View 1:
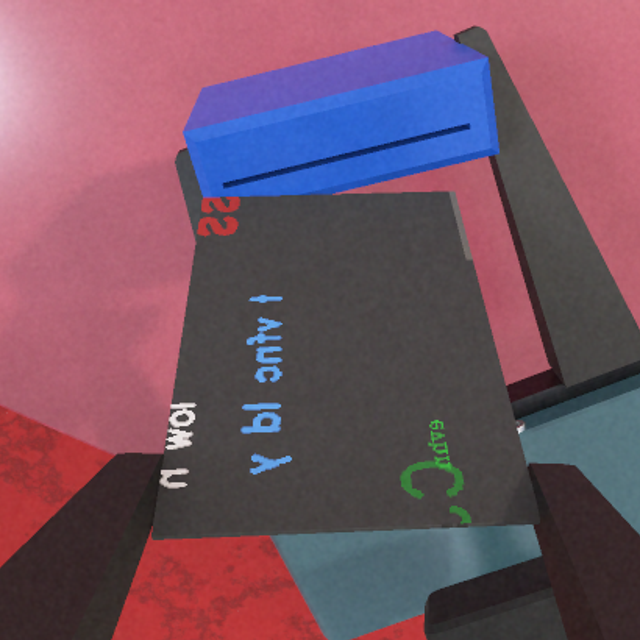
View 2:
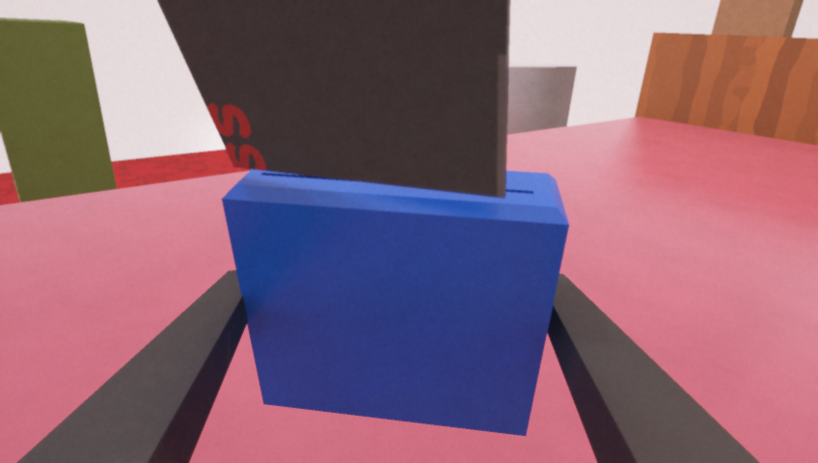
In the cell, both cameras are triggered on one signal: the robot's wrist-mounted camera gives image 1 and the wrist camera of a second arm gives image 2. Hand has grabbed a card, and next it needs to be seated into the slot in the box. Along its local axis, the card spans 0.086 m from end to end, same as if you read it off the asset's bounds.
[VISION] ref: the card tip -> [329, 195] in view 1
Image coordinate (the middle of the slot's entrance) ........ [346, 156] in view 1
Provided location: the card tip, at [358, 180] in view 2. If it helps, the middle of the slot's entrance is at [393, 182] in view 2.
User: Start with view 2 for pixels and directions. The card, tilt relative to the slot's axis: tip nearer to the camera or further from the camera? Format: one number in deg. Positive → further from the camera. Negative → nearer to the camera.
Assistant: +14
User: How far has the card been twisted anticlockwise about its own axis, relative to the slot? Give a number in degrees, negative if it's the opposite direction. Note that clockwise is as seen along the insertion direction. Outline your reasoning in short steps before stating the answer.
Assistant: Across its tip, its midline runs from [241, 167] to [497, 196]
Matched to the slot, that would run from [229, 183] to [499, 178]
So it's rolled about 11° clockwise
=> -11
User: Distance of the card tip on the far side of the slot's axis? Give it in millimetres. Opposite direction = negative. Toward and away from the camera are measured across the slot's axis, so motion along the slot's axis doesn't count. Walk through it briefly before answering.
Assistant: View 2: tip at [358, 180], slot at [393, 182]
View 1: tip at [329, 195], slot at [346, 156]
Let g be the gap along the axis, d the offset away from view 2's camera, and s the offset to the right in view 2
s ≈ -6.6 mm
In view 2 it looks 0.4 mm out along the axis: 0.91 g + 0.41 d + 0.02 s = 0.4
In view 1 it looks 6.3 mm out along the axis: 0.24 g - 0.97 d - 0.06 s = 6.3
Solving: g = 3.0 mm, d = -5.3 mm
=> -5.3
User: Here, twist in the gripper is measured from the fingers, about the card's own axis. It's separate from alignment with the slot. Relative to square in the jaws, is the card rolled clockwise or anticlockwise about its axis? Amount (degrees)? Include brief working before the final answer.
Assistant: Across its tip, its midline runs from [241, 167] to [497, 196]
Square in the fingers, that would run from [242, 165] to [496, 198]
So it's rolled about 1° anticlockwise
=> Anticlockwise, 1°
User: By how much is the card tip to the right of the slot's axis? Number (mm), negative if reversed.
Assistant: -6.6
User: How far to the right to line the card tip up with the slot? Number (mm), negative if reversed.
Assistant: +6.6
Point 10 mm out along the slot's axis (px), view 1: [350, 167]
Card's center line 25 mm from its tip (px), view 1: [333, 265]
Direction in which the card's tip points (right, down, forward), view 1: [-0.05, -0.71, 0.70]
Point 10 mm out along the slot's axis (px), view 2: [393, 133]
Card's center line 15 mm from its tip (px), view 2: [340, 108]
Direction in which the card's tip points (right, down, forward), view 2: [0.12, 0.70, 0.70]
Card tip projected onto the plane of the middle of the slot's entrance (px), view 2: [358, 195]
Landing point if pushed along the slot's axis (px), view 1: [328, 191]
